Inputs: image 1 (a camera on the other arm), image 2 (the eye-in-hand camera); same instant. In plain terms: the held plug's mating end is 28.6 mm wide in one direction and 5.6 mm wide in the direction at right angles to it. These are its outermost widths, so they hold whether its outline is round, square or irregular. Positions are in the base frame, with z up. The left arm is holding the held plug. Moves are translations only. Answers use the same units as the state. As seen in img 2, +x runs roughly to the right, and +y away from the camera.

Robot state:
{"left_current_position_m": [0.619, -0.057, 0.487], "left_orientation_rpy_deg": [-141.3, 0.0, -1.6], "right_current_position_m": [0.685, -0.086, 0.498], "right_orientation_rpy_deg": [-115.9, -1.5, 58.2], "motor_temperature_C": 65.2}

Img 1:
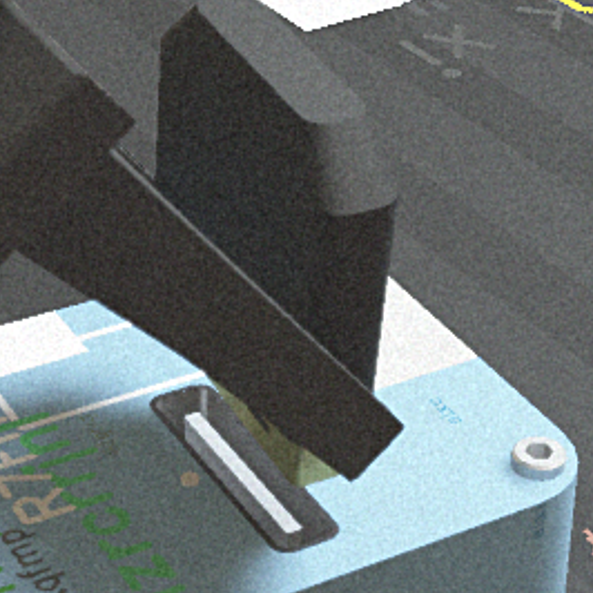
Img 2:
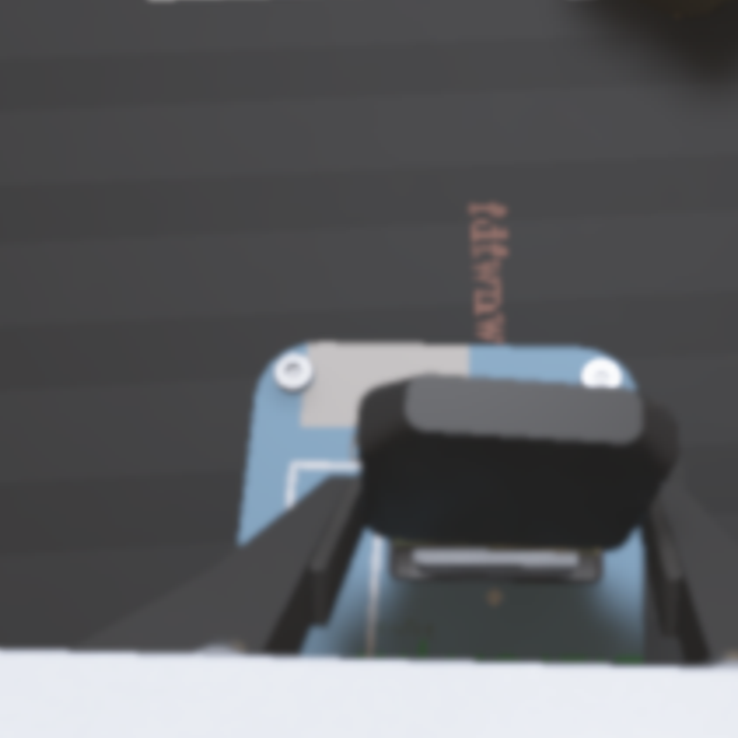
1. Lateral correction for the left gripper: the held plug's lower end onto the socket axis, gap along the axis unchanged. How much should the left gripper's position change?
[0.000, -0.001, 0.000]
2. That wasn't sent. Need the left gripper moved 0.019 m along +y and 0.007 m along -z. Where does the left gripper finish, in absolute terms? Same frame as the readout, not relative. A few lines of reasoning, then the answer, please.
Now at [0.619, -0.057, 0.487]
Move by [0.000, 0.019, -0.007]
x: 0.619 + 0.000 = 0.619
y: -0.057 + 0.019 = -0.038
z: 0.487 - 0.007 = 0.480
So: [0.619, -0.038, 0.480]
